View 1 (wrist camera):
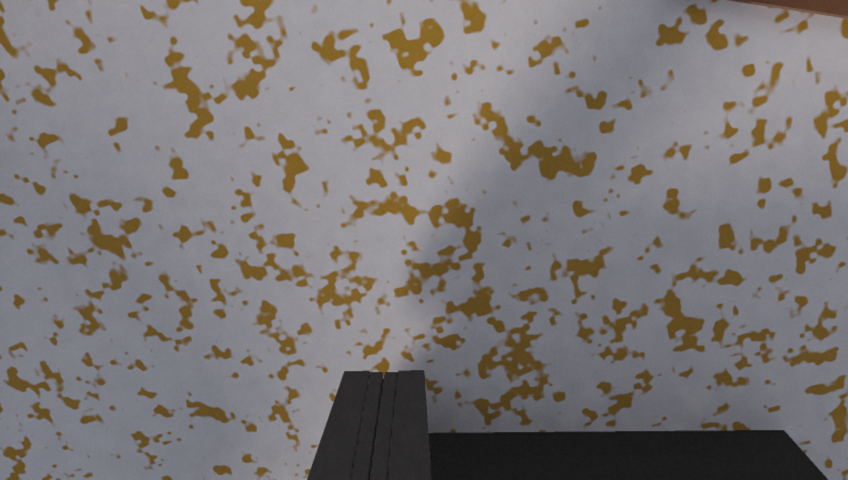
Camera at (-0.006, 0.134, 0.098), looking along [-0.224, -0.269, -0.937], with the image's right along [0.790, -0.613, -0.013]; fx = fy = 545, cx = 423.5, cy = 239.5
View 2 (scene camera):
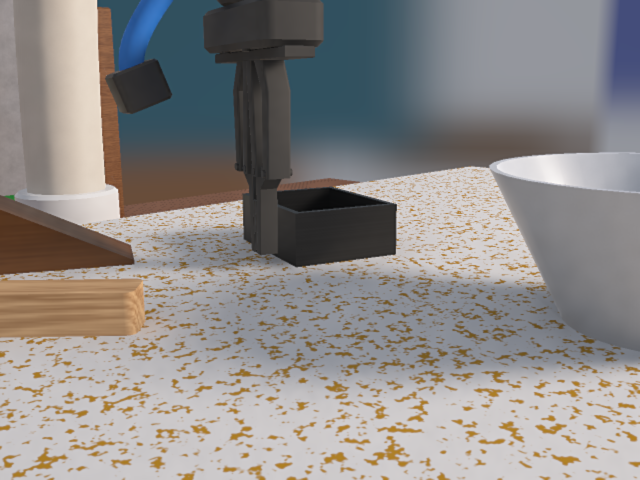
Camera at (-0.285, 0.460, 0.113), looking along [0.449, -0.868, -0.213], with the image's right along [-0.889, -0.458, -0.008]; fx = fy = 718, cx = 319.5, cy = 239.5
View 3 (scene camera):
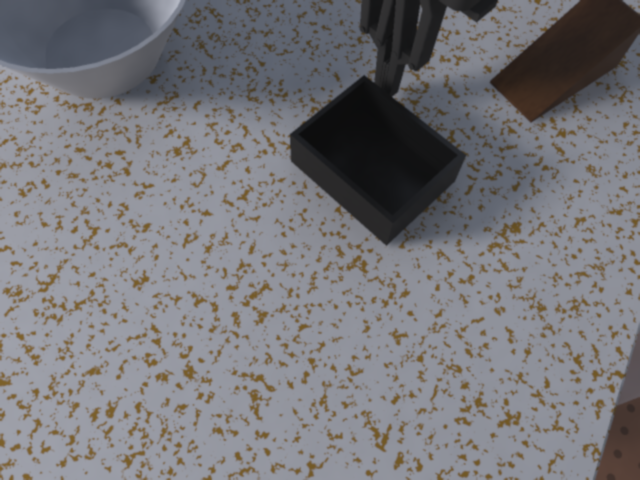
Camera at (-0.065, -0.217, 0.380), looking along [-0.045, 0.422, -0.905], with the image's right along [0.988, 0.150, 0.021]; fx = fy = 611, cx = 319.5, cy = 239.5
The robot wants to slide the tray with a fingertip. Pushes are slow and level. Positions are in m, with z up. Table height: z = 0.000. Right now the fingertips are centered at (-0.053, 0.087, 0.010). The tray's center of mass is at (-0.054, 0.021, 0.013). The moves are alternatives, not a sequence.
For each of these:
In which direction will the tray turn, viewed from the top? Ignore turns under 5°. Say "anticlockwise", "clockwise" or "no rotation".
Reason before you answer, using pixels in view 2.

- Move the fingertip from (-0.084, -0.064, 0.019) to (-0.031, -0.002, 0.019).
Center of mass: (315, 228)
Path: (398, 204) to (302, 212)
Looking along the push, its line passes 0.033 m right of the center of mass.
Pushing on the right turns it counterclockwise.
Answer: anticlockwise

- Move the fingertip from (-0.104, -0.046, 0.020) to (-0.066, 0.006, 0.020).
Center of mass: (315, 228)
Path: (415, 209) to (339, 216)
The line of the push goes through the center of mass.
That leaves almost no lever to turn it.
Answer: no rotation

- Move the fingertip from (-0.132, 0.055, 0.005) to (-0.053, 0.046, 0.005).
Center of mass: (315, 228)
Path: (401, 262) to (297, 247)
Looking along the push, its line passes 0.025 m left of the center of mass.
Pushing on the left turns it clockwise.
Answer: clockwise

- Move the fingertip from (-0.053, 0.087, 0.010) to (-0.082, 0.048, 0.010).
Center of mass: (315, 228)
Path: (264, 251) to (333, 243)
Looking along the push, its line passes 0.038 m right of the center of mass.
Pushing on the right turns it counterclockwise.
Answer: anticlockwise

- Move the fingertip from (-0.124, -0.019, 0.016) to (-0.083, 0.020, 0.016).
Center of mass: (315, 228)
Path: (429, 222) to (353, 227)
Looking along the push, its line passes 0.019 m left of the center of mass.
Pushing on the left turns it clockwise.
Answer: clockwise
